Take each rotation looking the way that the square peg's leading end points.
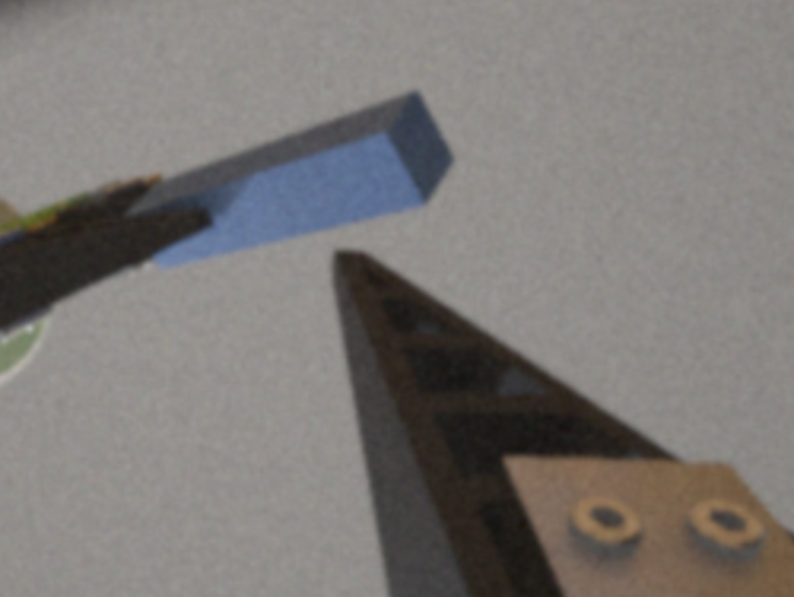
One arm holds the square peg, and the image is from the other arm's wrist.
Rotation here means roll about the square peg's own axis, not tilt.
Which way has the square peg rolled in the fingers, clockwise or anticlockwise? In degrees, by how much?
16° clockwise
